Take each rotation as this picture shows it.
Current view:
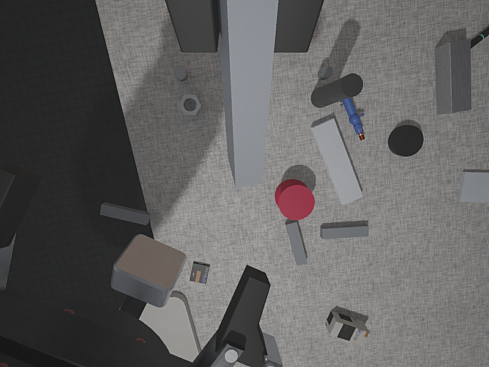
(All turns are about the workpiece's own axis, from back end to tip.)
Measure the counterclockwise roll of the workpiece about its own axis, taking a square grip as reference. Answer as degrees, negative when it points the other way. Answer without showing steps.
13
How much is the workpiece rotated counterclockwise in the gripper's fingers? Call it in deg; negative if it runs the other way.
13
